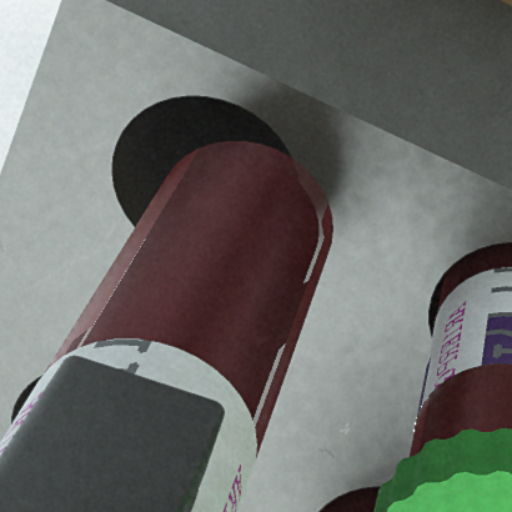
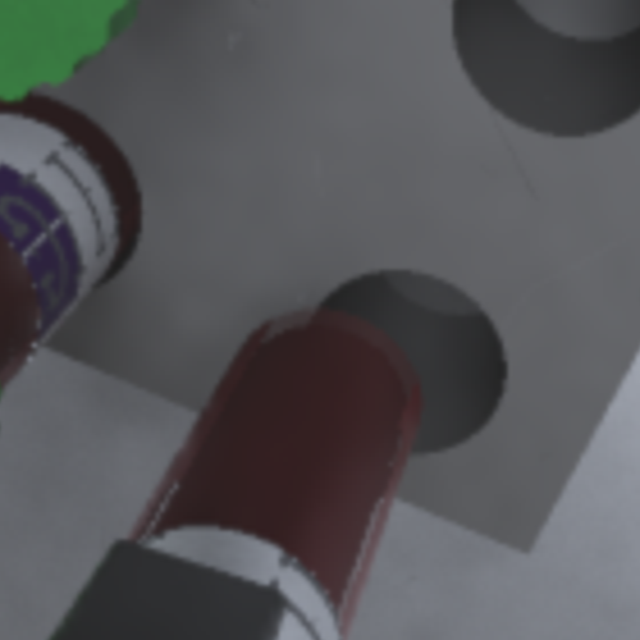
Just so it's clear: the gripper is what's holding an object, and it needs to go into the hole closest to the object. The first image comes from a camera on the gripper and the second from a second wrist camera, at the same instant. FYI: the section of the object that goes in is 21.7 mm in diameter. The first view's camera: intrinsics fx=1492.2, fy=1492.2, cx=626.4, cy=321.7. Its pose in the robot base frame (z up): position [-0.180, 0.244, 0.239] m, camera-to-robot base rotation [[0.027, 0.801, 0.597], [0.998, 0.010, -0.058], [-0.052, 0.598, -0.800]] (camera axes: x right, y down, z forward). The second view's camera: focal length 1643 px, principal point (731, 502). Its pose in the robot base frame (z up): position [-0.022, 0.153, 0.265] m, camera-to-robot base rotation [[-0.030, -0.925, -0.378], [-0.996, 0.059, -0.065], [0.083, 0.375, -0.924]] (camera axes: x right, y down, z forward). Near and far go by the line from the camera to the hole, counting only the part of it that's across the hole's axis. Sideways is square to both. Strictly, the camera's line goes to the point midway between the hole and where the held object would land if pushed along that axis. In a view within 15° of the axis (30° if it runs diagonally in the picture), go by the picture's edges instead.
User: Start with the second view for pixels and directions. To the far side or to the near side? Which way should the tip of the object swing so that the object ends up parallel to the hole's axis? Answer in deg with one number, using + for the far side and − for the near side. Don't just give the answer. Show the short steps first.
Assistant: If it were straight, the object would be seen about 28° from end-on
It's seen about 28° from end-on
Its back end leans 28 - 28 = 0°
Final answer: 0
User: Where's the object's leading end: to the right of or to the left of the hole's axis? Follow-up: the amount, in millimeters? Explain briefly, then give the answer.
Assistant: Tip at (328, 393), hole at (405, 364)
Gap along the axis ≈ 9.2 mm
Pushed straight in, it lands at (343, 359)
Its miss has a component of 58.7 px left
Scale that way ≈ 8.62 px/mm
Offset = 58.7 / 8.62 = 6.8 mm
Final answer: Left, 6.8 mm
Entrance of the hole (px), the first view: (205, 183)
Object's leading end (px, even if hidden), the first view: (247, 218)
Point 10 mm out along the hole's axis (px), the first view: (187, 215)
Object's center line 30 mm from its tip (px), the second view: (267, 525)
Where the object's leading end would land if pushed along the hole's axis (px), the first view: (262, 187)
